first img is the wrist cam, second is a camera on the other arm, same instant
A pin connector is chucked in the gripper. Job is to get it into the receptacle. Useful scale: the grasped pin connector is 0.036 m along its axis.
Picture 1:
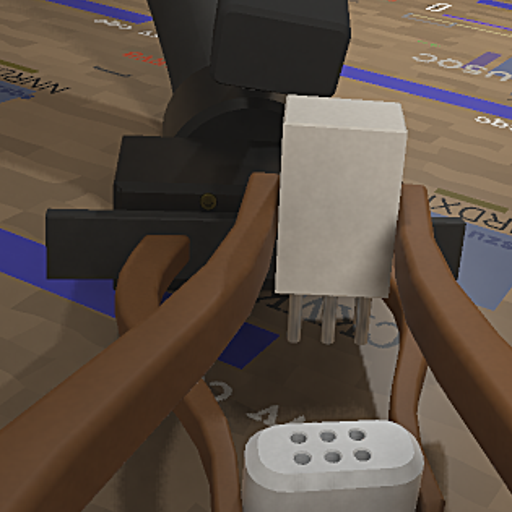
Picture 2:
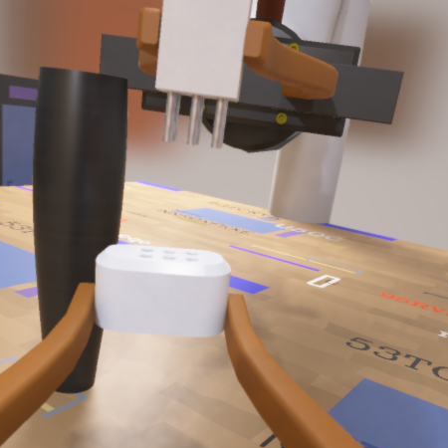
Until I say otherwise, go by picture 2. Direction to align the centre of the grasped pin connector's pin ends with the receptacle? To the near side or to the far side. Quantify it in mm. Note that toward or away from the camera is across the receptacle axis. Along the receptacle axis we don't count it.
near side, 1.6 mm
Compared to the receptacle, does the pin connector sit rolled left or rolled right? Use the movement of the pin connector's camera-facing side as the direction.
left
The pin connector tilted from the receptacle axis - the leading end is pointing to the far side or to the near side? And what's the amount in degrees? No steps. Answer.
near side, 1 degree
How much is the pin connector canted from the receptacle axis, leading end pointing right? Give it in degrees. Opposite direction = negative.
-2
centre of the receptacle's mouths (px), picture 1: (330, 445)
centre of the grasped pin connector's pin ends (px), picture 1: (327, 330)
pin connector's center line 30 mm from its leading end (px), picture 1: (341, 152)
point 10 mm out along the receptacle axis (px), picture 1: (336, 397)
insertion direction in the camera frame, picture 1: [-0.14, 0.90, 0.41]
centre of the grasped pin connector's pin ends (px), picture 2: (192, 144)
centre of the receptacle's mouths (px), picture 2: (169, 254)
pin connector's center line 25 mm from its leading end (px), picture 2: (208, 13)
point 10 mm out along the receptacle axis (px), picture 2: (172, 210)
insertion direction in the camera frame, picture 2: [-0.09, 0.94, 0.34]
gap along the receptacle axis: 24.2 mm
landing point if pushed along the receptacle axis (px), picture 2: (183, 253)
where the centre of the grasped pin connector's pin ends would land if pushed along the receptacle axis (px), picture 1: (312, 452)
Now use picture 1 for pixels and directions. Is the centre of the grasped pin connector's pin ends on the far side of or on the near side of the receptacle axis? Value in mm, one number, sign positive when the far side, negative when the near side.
-2.2
